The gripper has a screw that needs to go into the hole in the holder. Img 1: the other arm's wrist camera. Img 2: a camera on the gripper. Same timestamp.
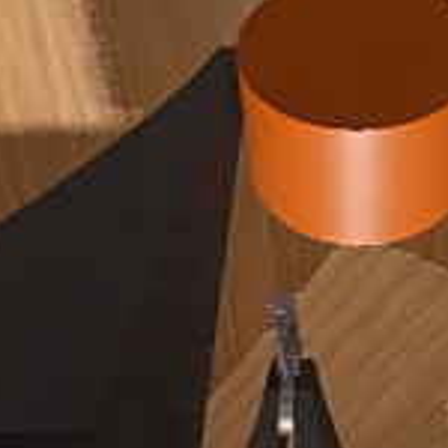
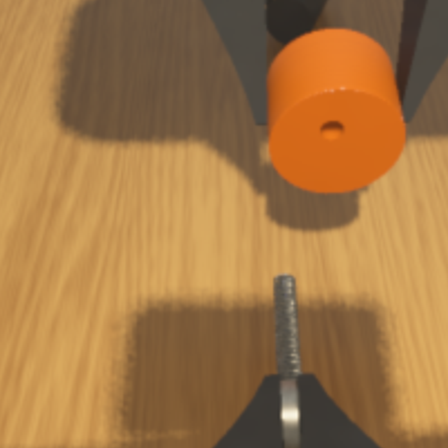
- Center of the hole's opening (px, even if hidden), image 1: [350, 178]
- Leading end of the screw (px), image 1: [281, 299]
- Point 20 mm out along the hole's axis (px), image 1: [352, 280]
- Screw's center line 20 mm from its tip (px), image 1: [289, 369]
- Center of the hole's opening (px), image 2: [332, 130]
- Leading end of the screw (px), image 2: [284, 279]
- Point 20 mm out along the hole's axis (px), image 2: [341, 209]
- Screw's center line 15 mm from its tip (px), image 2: [288, 359]
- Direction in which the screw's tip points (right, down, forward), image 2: [-0.05, -0.87, 0.49]
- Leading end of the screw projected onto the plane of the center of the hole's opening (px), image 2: [277, 149]
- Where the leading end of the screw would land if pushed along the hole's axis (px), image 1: [264, 150]
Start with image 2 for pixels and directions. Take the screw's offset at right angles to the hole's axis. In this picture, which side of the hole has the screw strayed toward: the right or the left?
It has strayed toward the left.
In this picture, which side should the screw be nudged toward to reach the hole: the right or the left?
It should be nudged toward the right.
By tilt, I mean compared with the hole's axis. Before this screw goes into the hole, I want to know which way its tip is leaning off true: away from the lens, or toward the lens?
Toward the lens
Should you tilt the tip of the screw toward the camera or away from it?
away
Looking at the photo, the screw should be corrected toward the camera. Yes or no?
Yes
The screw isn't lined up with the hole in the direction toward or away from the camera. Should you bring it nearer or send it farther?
Nearer
